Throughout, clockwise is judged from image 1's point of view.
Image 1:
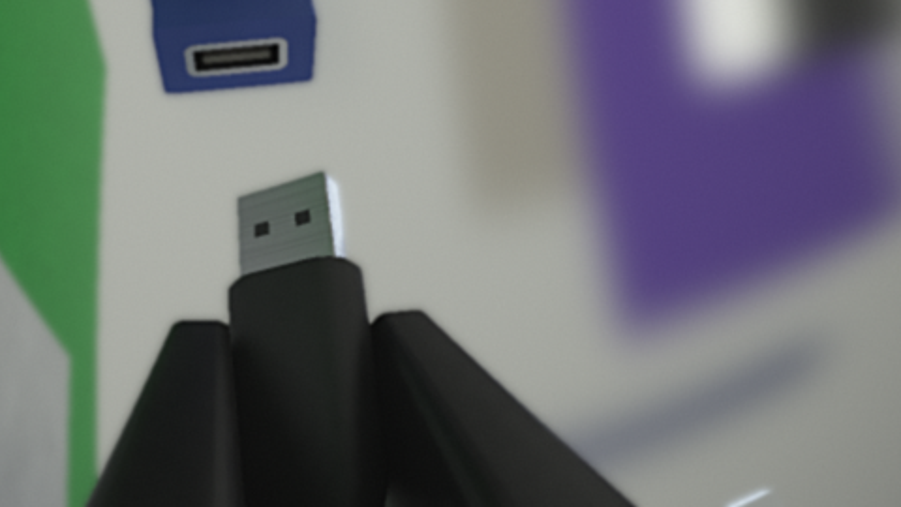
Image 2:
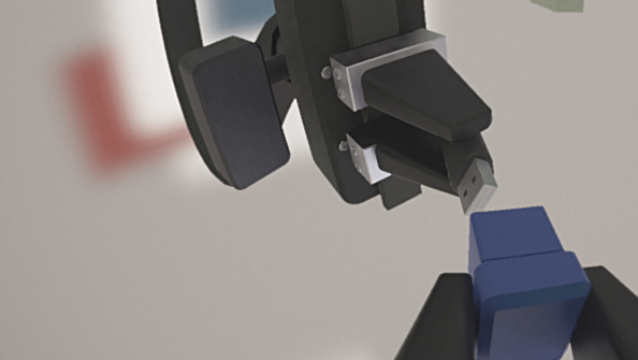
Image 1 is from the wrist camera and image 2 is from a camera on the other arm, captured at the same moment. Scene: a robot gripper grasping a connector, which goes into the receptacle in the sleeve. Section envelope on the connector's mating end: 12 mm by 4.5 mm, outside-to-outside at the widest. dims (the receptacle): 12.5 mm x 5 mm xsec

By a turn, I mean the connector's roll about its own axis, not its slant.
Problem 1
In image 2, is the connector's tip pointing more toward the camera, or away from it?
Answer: toward
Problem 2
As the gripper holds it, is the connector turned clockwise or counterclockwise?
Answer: counterclockwise
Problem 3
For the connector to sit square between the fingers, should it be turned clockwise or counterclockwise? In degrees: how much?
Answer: 30 degrees clockwise
